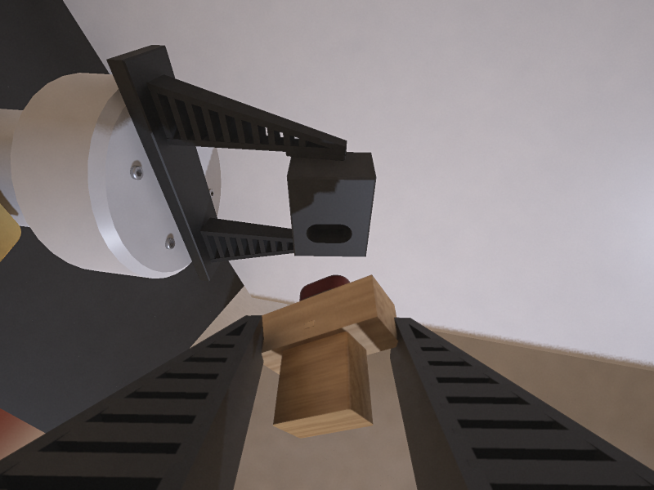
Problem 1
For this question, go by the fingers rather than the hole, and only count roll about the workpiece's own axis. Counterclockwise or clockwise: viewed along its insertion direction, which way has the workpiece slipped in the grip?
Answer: It has slipped counterclockwise in the grip.

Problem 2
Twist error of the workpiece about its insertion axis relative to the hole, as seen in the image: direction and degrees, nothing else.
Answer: counterclockwise 31°

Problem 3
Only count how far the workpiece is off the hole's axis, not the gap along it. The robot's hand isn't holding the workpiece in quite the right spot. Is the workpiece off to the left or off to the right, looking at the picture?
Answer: It's off to the left.
